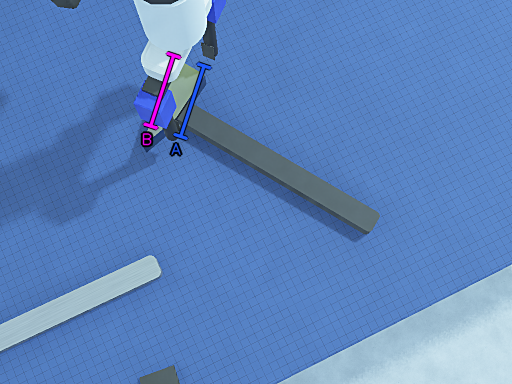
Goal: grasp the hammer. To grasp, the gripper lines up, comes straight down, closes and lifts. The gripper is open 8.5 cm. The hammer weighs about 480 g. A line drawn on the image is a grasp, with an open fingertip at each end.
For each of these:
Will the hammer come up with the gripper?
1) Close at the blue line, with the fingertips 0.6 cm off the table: Yes.
